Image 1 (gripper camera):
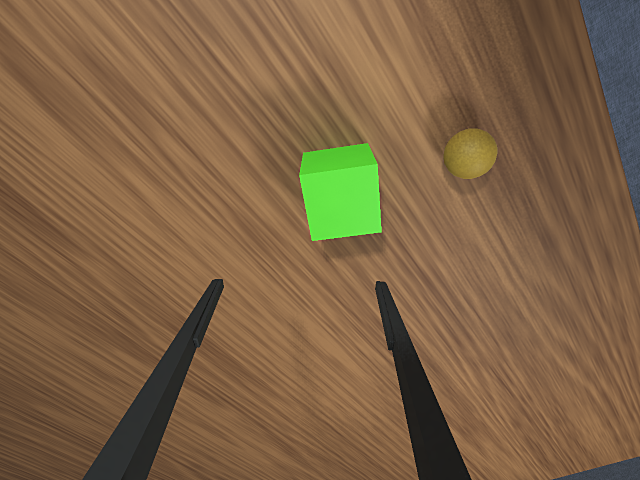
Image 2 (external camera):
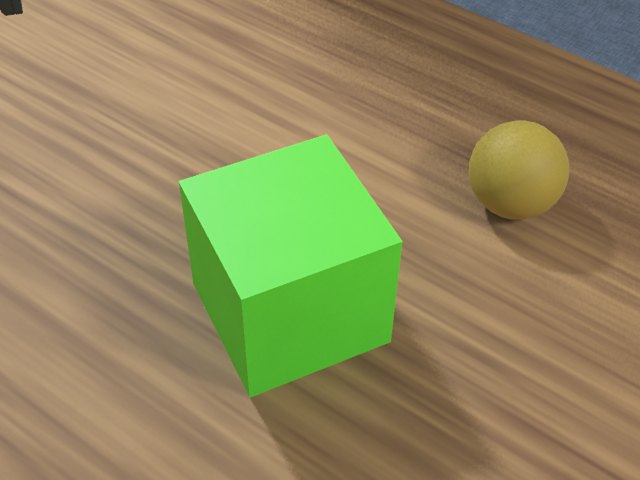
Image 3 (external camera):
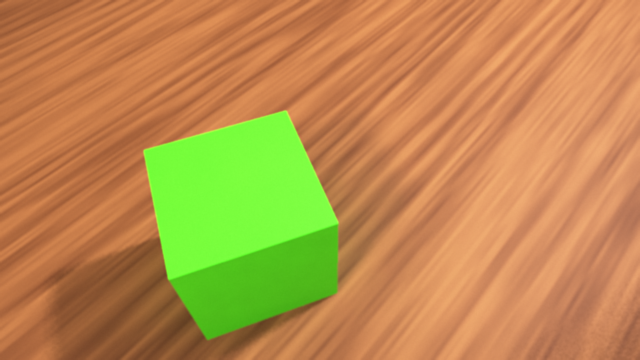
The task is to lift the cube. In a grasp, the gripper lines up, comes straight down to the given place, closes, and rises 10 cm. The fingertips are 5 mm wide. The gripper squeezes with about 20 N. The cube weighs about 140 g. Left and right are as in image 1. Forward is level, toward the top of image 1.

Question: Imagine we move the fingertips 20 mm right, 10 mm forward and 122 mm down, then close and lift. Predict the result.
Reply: It's held firmly, and lifts cleanly.

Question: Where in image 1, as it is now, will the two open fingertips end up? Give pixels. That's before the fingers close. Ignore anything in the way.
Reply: (286, 176) and (379, 177)

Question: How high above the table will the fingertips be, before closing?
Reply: 19 mm

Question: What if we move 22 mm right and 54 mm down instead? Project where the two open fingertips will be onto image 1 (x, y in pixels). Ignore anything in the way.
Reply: (280, 228) and (397, 230)

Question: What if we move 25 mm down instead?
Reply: (235, 254) and (369, 256)

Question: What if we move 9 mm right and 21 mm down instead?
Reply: (250, 258) and (386, 260)

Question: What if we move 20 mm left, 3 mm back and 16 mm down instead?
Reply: (194, 268) and (332, 270)
